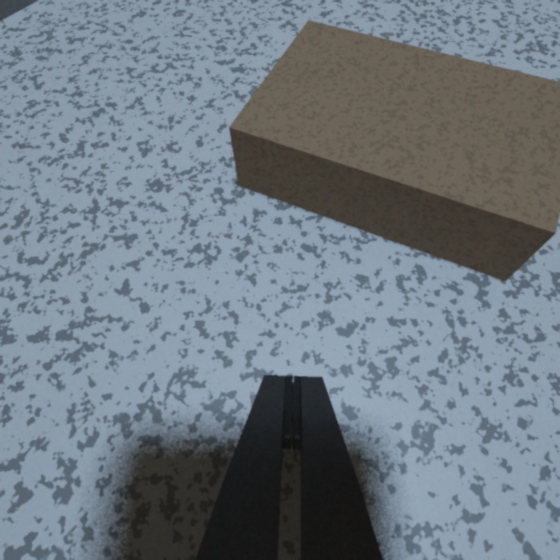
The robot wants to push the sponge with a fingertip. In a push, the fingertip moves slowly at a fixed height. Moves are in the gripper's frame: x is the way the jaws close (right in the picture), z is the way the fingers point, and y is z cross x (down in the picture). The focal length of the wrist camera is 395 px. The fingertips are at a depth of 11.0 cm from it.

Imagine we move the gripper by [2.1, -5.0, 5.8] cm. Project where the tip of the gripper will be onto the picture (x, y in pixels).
[355, 173]

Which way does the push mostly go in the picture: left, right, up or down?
up

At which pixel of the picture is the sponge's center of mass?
[398, 139]

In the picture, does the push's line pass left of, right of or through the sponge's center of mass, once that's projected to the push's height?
Left of it

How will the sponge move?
It slides, and turns clockwise by about 5° (seen from above).
